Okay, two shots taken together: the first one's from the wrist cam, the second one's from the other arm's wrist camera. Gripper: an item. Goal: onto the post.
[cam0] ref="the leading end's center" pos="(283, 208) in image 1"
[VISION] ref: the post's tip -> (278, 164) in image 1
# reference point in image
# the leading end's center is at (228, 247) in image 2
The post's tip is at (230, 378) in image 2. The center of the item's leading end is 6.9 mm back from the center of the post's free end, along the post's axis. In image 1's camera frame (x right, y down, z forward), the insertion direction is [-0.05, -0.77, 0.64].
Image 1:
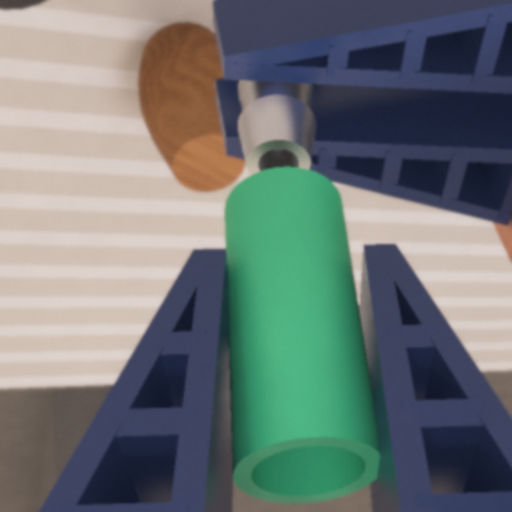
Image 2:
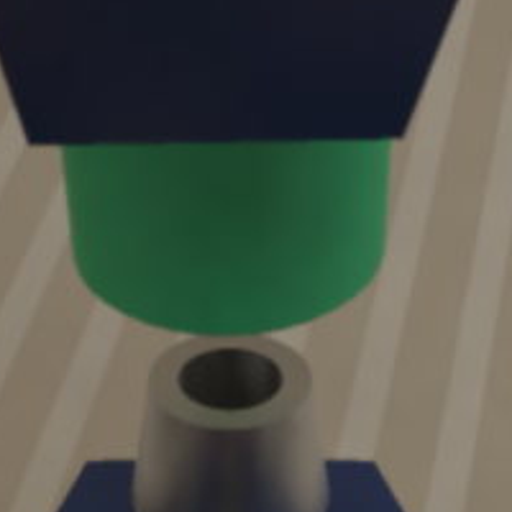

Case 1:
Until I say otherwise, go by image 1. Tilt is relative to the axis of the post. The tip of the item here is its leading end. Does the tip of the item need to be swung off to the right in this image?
Yes.
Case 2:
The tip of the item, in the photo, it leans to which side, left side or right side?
left
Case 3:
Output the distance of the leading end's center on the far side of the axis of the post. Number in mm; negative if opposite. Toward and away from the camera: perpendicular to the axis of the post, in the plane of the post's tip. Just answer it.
0
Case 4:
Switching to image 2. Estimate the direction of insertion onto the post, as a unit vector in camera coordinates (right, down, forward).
[0.00, 0.75, 0.66]
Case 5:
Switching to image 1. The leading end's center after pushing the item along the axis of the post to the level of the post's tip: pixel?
(281, 164)
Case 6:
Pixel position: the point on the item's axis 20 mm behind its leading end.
(298, 366)
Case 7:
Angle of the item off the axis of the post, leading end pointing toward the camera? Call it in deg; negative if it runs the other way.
1
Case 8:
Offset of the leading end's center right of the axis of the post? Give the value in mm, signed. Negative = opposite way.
0
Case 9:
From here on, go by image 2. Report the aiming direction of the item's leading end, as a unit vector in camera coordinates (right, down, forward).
[0.02, 0.72, 0.69]
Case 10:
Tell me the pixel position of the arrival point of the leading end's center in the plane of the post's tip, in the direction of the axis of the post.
(229, 382)
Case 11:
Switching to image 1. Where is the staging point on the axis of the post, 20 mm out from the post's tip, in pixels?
(284, 304)
